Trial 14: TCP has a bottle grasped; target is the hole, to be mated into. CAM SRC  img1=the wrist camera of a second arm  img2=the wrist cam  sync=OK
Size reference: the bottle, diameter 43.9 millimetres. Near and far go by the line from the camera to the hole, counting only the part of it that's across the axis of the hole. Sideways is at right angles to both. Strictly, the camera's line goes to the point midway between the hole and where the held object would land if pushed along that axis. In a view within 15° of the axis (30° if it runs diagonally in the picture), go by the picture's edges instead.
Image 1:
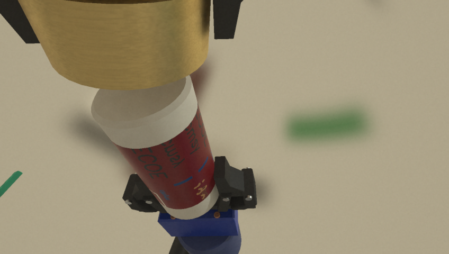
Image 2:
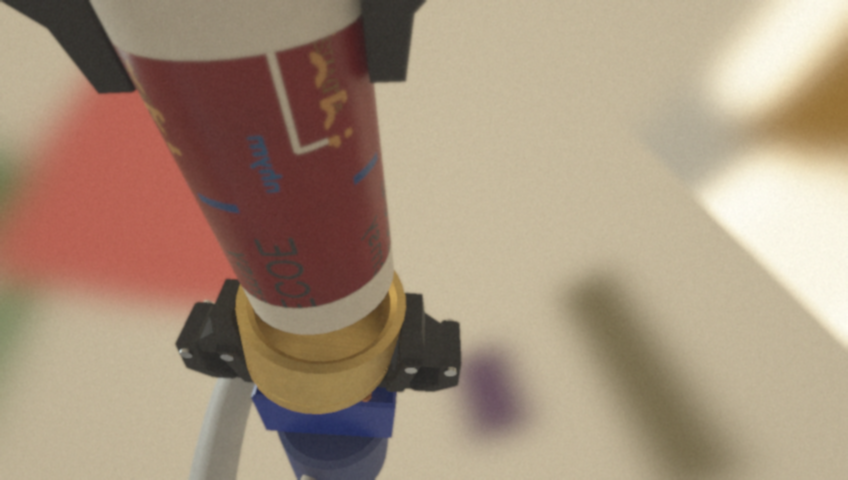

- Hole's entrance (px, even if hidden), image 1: (135, 45)
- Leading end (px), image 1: (140, 87)
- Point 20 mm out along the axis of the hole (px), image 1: (143, 87)
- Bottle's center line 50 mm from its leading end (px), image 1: (173, 155)
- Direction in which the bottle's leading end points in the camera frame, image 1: [-0.13, -0.68, -0.73]
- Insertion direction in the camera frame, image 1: [0.09, -0.69, -0.72]
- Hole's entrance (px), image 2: (324, 296)
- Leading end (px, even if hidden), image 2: (323, 276)
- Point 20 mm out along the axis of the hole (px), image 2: (327, 258)
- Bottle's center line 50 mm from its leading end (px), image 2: (281, 133)
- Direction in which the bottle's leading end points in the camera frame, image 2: [0.03, 0.70, 0.71]
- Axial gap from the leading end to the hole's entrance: 16.8 mm
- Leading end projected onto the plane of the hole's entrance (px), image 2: (322, 306)
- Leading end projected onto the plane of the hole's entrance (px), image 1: (132, 51)

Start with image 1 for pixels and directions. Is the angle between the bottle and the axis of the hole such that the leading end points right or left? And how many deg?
Left, 12.3 degrees

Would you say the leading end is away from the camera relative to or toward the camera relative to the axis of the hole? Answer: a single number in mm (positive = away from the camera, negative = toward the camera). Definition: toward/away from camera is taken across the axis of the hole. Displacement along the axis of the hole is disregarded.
-4.3

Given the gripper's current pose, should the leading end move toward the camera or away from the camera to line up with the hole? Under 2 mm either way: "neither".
Away

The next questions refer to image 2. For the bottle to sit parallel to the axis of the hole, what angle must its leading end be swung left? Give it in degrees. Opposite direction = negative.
12.6
